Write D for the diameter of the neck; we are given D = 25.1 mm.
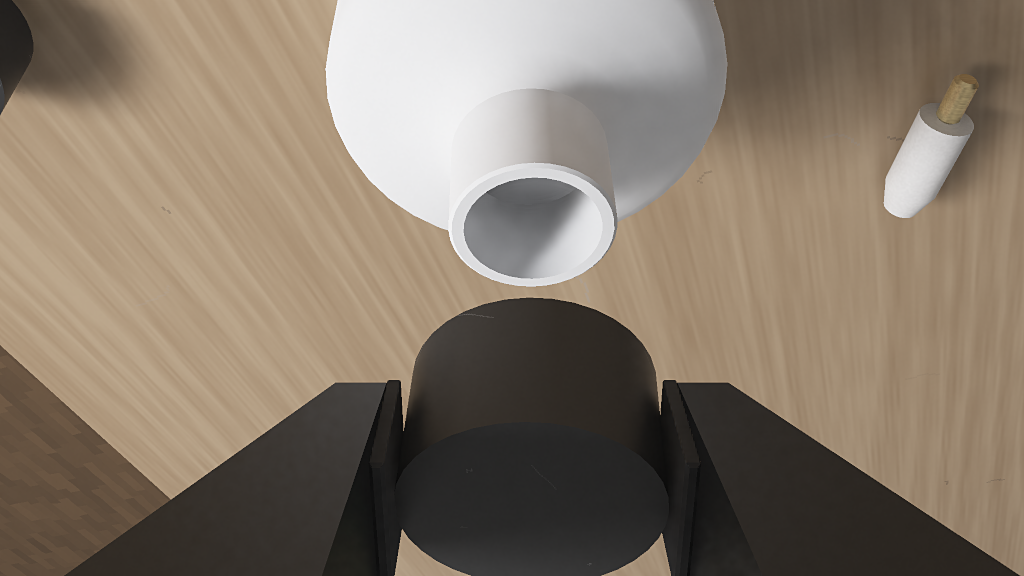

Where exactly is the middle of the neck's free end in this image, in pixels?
(533, 230)
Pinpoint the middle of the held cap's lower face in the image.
(534, 385)
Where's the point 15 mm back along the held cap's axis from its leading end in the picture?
(531, 484)
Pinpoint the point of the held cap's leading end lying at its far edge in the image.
(537, 461)
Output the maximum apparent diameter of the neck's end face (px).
162 px
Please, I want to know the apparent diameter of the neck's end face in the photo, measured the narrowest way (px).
117 px
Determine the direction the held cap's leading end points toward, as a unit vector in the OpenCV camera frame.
[0.04, -0.67, 0.74]
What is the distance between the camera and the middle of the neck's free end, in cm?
14.3 cm
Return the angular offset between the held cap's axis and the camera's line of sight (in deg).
48 degrees
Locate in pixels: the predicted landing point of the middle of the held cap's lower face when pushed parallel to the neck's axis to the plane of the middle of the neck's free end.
(527, 218)
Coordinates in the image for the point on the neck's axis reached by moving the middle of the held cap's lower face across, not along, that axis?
(540, 397)
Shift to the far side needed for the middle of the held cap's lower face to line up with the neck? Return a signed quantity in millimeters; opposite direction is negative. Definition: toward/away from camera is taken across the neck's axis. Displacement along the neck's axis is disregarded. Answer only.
+2.6
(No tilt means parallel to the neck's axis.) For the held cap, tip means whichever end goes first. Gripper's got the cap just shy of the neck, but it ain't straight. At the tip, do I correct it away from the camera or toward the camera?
Toward
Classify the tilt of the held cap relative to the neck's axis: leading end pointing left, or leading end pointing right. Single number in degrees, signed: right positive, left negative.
+3
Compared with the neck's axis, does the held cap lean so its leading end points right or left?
right
